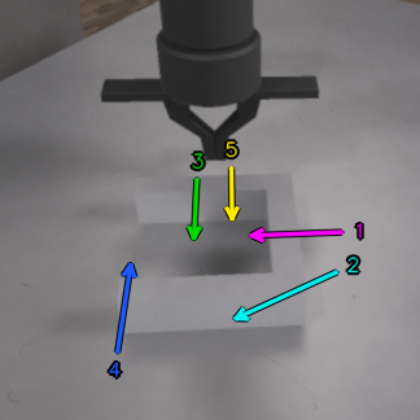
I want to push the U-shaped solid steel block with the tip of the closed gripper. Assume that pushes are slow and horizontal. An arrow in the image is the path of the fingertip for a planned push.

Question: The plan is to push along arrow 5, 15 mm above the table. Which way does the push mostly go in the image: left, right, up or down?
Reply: down

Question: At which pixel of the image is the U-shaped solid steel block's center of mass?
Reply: [234, 245]

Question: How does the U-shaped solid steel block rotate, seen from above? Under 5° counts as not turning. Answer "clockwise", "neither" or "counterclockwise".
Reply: neither
